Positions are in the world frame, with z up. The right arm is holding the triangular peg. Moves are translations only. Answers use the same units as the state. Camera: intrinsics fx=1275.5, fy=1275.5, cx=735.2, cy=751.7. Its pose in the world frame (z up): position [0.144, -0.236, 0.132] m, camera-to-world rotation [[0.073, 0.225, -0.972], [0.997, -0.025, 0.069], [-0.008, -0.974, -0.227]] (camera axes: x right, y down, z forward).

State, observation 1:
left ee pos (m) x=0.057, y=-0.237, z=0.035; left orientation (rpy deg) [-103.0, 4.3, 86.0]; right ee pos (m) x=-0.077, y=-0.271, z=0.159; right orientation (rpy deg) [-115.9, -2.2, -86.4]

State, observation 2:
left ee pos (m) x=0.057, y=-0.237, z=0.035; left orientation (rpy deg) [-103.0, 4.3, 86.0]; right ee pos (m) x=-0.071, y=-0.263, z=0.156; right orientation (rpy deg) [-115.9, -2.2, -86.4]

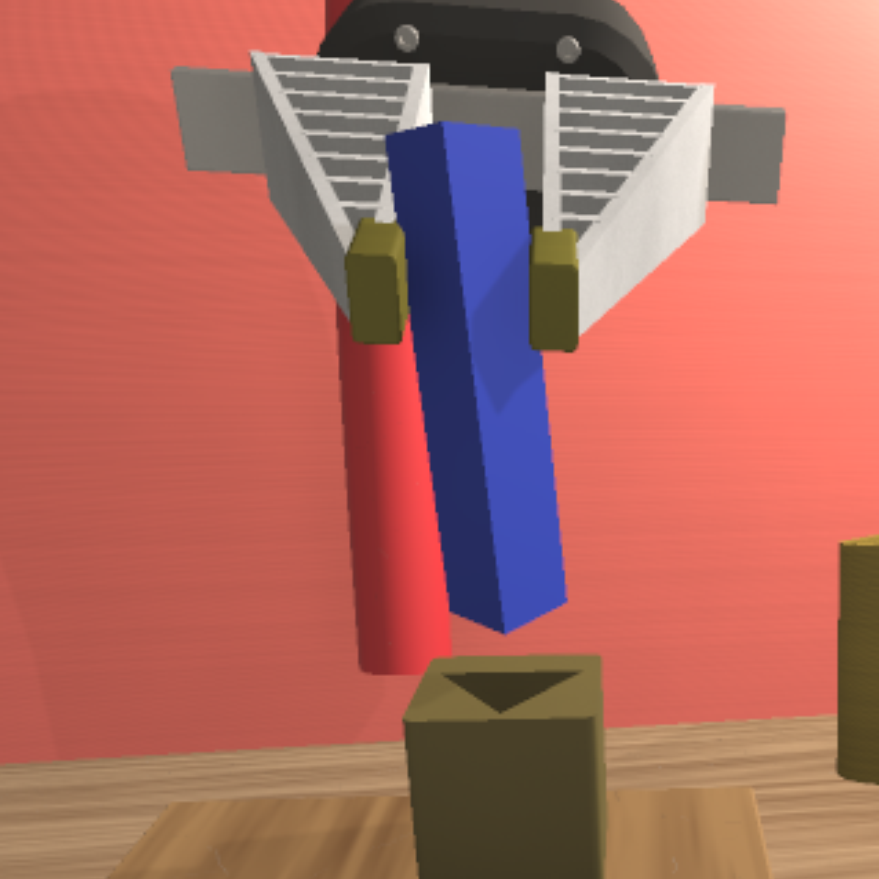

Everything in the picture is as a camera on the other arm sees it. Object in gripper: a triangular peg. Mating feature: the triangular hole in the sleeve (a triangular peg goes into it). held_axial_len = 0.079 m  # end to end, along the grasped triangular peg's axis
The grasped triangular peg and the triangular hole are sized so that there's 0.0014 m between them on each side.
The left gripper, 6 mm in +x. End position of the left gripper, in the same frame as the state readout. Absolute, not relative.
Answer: x=0.063, y=-0.237, z=0.035
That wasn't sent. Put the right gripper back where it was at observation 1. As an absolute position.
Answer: x=-0.077, y=-0.271, z=0.159
